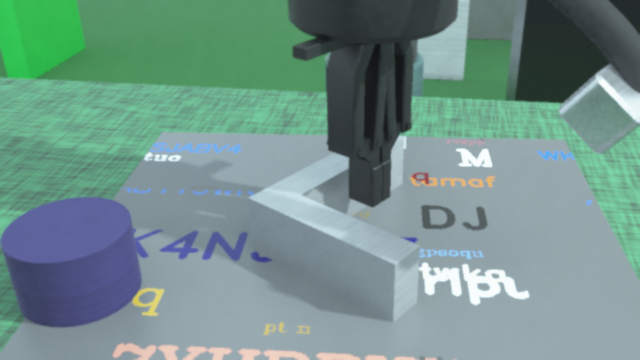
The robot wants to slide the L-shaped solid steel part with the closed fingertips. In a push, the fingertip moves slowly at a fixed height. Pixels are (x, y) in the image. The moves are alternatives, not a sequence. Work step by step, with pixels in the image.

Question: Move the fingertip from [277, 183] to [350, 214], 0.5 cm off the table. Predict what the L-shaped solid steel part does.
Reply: Center of mass: [336, 213]
Looking along the push, its line passes 1.9 cm left of the center of mass.
Pushing on the left turns it clockwise.
Answer: It slides, and turns clockwise by about 10° (seen from above).

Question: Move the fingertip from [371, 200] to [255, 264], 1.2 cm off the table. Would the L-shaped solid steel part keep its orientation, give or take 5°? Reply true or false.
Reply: Center of mass: [336, 213]
The line of the push goes through the center of mass.
That leaves almost no lever to turn it.
Answer: true

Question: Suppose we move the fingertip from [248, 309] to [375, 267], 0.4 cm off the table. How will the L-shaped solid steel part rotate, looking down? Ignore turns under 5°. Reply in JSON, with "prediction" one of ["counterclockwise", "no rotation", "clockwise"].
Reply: Center of mass: [336, 213]
Looking along the push, its line passes 4.0 cm right of the center of mass.
Pushing on the right turns it counterclockwise.
Answer: {"prediction": "counterclockwise"}

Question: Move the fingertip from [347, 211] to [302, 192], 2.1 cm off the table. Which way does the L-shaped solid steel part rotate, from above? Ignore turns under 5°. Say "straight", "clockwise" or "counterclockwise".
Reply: Center of mass: [336, 213]
The line of the push goes through the center of mass.
That leaves almost no lever to turn it.
Answer: straight

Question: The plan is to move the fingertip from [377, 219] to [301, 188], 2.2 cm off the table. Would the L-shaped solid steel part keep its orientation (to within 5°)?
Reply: Center of mass: [336, 213]
Looking along the push, its line passes 0.2 cm right of the center of mass.
That leaves almost no lever to turn it.
Answer: Yes
